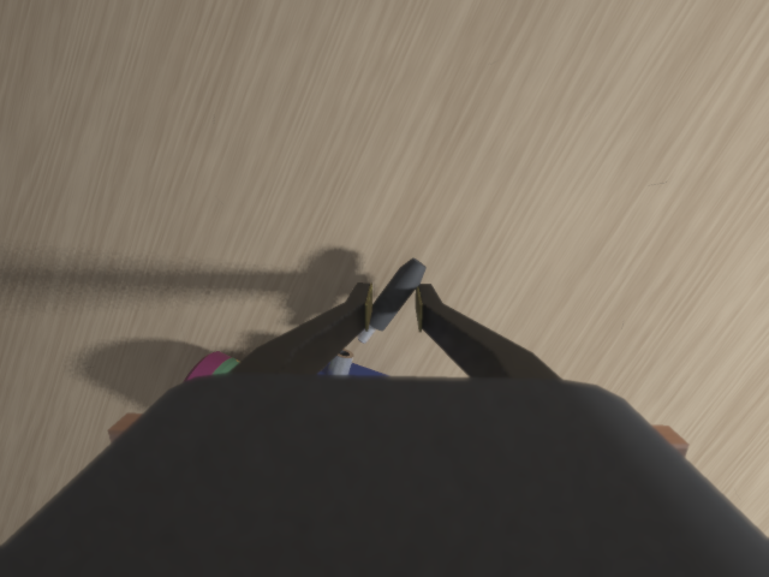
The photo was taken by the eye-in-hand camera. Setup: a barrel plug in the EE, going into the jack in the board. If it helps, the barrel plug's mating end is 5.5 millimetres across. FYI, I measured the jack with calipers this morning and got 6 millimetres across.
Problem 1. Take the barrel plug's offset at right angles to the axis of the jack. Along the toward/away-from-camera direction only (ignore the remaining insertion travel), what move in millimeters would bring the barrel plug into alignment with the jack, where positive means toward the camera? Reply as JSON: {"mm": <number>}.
{"mm": 2.2}

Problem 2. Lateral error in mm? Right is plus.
6.0 mm

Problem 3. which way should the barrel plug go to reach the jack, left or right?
left

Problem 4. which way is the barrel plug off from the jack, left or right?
right

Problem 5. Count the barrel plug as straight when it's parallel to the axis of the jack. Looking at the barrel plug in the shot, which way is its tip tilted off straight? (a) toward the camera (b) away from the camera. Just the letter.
b

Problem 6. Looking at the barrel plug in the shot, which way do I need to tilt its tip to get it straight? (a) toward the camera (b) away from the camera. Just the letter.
a

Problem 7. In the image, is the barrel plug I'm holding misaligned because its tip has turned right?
No

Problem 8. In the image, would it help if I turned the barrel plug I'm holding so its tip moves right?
Yes
